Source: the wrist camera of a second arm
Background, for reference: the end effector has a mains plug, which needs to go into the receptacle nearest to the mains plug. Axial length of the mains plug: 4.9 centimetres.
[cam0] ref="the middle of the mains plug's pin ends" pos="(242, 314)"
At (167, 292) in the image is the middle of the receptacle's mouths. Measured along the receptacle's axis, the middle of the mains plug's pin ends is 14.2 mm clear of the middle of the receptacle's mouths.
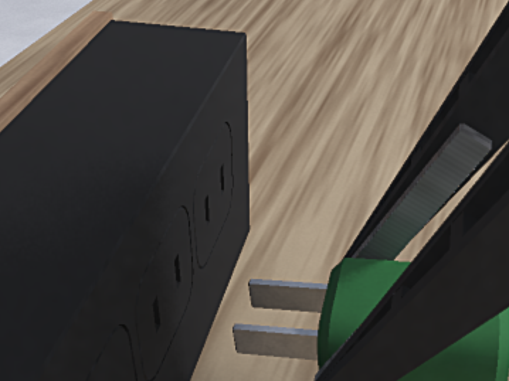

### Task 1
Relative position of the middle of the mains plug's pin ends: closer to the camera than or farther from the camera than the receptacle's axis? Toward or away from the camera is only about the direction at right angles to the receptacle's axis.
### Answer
Farther
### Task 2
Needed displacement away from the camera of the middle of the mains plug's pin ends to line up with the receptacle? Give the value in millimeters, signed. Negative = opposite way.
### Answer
-4
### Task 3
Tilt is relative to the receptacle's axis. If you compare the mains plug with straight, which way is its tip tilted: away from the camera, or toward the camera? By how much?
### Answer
Away from the camera, 3 degrees
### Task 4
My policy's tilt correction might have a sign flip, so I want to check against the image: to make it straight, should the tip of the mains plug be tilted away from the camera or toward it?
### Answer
The tip should be tilted toward the camera.
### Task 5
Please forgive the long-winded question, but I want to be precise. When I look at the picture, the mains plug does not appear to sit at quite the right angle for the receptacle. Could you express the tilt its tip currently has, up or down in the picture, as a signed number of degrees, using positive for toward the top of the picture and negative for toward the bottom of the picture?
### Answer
-4°
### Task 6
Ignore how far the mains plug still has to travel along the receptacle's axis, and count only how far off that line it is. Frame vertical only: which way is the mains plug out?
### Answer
Toward the bottom
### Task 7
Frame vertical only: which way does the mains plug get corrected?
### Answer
Toward the top
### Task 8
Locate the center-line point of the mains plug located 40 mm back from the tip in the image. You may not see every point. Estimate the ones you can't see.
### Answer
(457, 332)
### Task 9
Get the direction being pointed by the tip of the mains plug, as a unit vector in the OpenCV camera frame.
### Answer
[-0.98, -0.07, 0.20]
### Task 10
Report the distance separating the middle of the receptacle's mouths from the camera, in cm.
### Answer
14.5 cm
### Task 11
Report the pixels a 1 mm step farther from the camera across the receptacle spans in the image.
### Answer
1.5
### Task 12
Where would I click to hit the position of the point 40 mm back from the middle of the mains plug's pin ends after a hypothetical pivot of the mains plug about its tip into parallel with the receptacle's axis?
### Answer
(454, 346)
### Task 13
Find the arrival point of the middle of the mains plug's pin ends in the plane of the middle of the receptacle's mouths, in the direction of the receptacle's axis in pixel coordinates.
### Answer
(171, 304)
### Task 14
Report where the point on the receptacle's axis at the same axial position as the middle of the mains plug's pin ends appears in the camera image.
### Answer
(240, 303)
